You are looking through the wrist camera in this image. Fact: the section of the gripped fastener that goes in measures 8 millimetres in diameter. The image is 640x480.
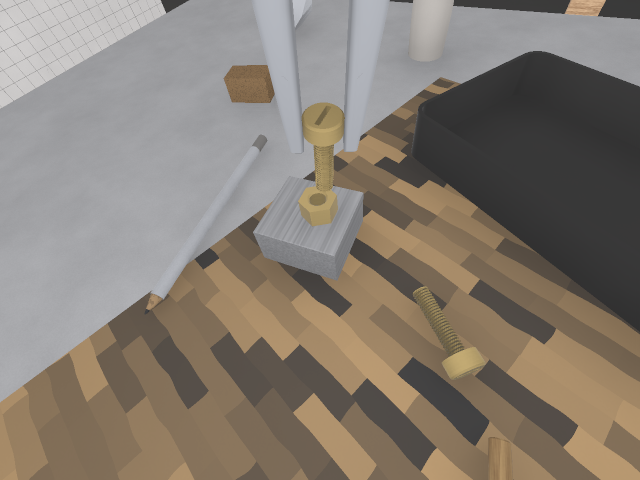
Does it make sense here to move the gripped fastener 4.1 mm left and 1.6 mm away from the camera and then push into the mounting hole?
Not yet. Swing the gripped fastener's rear end 4° left and 7° away from the camera, pivoting on its leading end. Then make that move, and guide it straight in.

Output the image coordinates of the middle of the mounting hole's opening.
(317, 198)

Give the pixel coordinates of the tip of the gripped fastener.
(324, 185)

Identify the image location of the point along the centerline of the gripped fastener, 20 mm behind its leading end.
(323, 154)

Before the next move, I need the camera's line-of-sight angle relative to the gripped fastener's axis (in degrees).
39

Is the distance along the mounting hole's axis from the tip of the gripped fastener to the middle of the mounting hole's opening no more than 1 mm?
No

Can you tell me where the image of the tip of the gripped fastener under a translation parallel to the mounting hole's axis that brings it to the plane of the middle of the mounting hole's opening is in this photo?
(326, 199)

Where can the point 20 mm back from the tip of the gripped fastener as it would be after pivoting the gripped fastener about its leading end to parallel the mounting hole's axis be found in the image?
(320, 150)
